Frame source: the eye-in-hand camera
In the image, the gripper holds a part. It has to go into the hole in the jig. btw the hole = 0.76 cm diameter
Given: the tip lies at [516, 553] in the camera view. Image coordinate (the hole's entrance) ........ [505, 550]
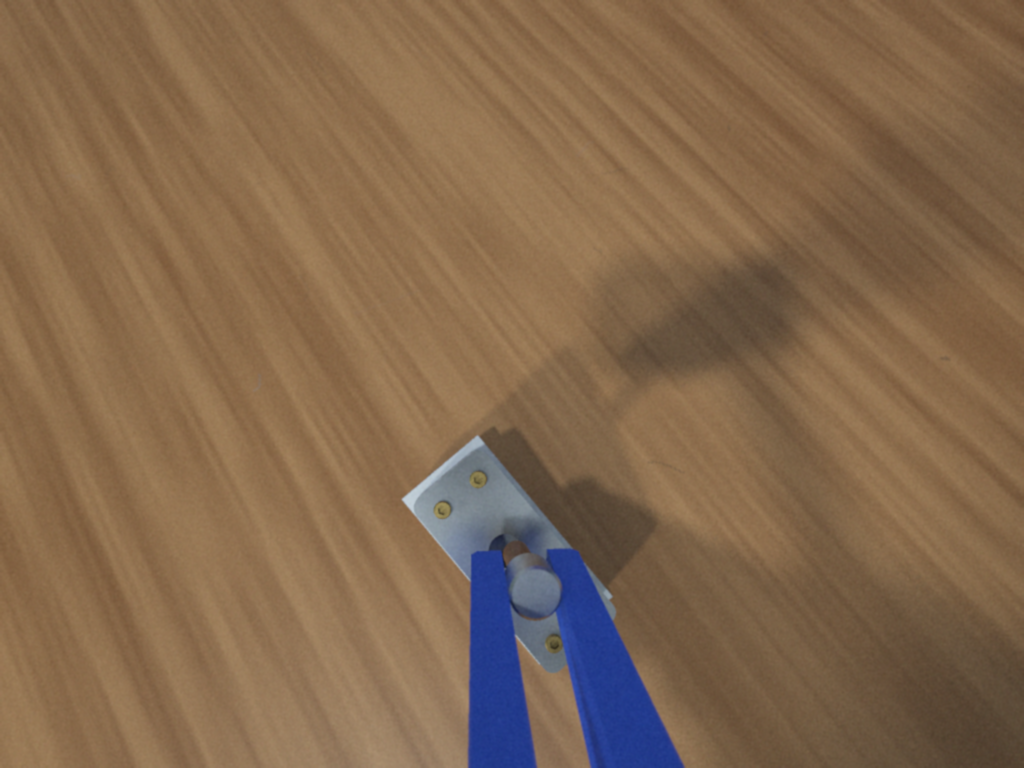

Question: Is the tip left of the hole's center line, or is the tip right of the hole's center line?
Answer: Right
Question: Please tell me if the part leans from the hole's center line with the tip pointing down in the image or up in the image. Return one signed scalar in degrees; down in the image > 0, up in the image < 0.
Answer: -2.7
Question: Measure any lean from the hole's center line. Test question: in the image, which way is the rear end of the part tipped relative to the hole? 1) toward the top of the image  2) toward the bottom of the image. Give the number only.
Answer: 2
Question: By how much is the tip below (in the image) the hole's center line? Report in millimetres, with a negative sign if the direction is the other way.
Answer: -0.4
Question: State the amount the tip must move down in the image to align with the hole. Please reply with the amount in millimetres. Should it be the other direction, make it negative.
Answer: +0.4
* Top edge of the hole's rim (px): [505, 533]
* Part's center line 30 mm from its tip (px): [536, 593]
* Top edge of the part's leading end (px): [516, 540]
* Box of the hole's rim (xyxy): [488, 534, 521, 568]
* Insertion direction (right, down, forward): [-0.10, 0.11, 0.99]
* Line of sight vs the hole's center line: 10.7°
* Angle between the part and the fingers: 21.5°
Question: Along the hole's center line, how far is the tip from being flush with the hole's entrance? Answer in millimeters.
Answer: Unclear when looking along the axis: roughly 0 to 12 mm. A look from the side would settle it.
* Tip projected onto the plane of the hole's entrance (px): [513, 549]
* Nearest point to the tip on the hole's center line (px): [507, 555]
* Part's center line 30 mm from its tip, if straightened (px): [535, 584]
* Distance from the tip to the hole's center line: 1.9 mm
